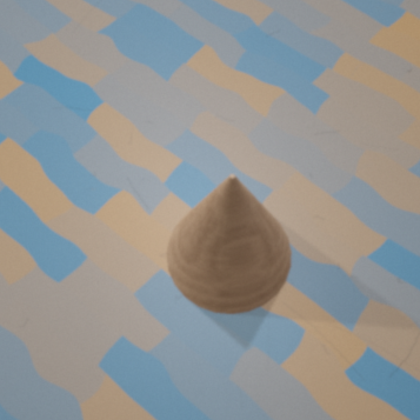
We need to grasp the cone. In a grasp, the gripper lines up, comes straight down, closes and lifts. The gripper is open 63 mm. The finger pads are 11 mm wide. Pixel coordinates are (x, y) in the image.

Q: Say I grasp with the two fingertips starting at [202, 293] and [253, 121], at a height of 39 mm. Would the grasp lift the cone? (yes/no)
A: yes
